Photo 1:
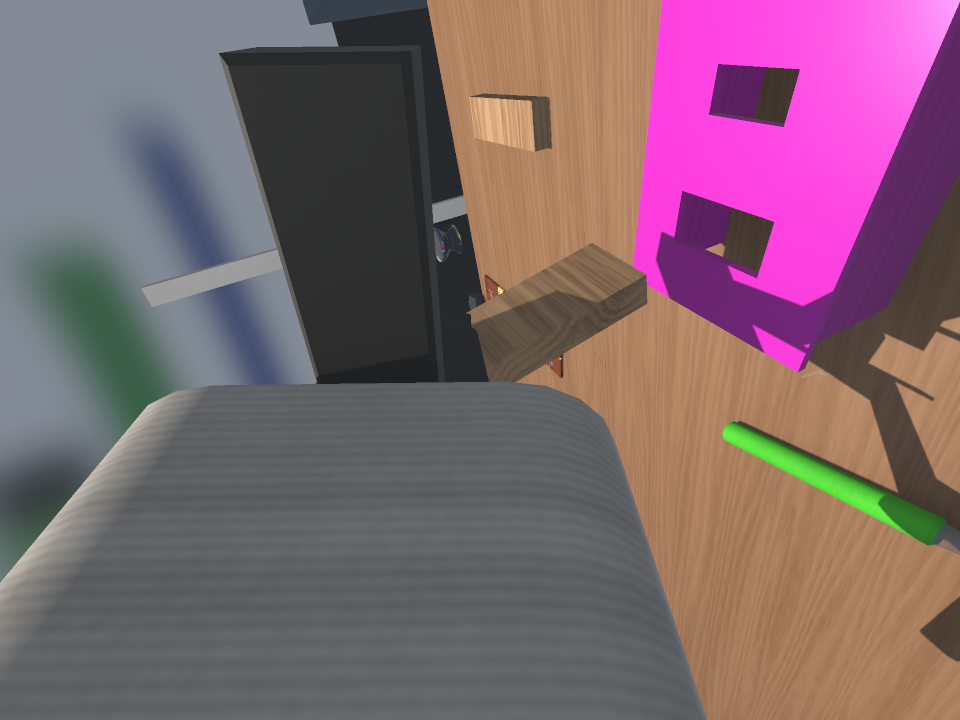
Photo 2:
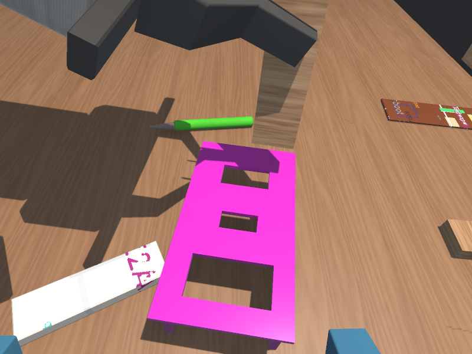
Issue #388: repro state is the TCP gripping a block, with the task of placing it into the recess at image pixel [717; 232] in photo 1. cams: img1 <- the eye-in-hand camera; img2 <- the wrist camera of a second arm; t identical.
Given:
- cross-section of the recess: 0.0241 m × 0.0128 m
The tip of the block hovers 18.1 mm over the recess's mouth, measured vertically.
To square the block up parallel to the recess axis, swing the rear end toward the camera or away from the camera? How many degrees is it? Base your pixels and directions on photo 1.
7 degrees toward
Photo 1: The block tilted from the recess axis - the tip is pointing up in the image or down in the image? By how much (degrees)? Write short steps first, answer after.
Tip at (619, 271)
30 mm back along its center line: (515, 331)
If it were straight, that would be at (512, 311)
The difference has a component of 19.9 px down in the image
At about 4.33 px/mm, that's 19.9 / 4.33 = 4.6 mm
Its rear end leans asin(4.6 / 30) = 9° that way, so its tip points up in the image
Answer: 9 degrees up
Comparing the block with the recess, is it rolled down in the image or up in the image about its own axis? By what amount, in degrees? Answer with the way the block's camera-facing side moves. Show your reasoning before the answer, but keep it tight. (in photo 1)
Across its tip, its midline runs from (618, 257) to (620, 285)
Matched to the recess, that would run from (617, 257) to (620, 285)
So it's rolled about 1° down in the image
Answer: 1 degree down
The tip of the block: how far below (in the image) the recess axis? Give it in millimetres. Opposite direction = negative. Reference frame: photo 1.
+0.5
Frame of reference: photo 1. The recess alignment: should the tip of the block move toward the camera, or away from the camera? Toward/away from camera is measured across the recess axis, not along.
Toward
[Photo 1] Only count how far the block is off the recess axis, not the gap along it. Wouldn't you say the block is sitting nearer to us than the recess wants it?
No
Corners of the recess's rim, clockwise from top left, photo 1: (682, 190), (774, 221), (756, 278), (673, 241)
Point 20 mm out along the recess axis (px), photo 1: (648, 258)
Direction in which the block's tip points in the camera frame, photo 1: [0.86, -0.50, 0.15]
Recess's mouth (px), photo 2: (245, 176)
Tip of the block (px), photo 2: (272, 141)
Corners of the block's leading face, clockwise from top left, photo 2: (253, 134), (293, 140), (293, 149), (251, 143)
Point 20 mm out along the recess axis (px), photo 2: (249, 147)
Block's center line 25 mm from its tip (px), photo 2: (282, 91)
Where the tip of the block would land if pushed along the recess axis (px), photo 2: (267, 167)
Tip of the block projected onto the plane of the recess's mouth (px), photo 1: (676, 250)
